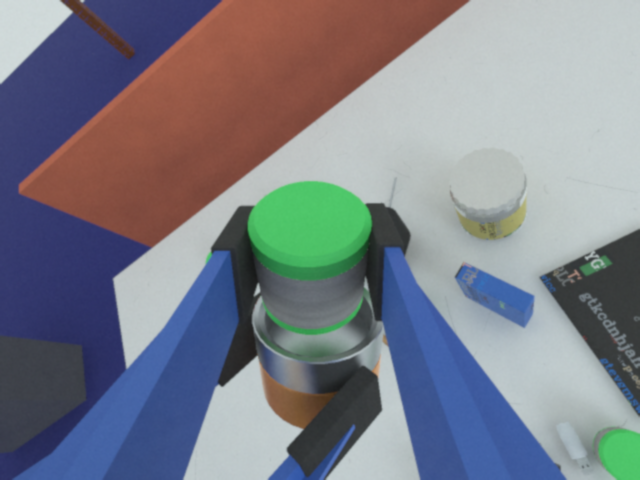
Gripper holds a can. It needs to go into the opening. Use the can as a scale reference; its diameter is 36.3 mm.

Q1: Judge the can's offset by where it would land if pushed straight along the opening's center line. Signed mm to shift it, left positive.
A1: -1.9 mm
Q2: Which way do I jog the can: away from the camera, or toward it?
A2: toward
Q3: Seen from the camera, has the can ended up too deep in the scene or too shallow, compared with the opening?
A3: Too deep
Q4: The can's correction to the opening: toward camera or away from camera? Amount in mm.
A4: Toward camera, 3.2 mm.
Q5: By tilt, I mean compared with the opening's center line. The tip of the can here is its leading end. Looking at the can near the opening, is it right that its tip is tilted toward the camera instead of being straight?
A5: No
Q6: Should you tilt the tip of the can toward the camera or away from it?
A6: toward
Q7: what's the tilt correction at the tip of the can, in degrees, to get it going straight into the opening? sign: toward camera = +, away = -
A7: +13°
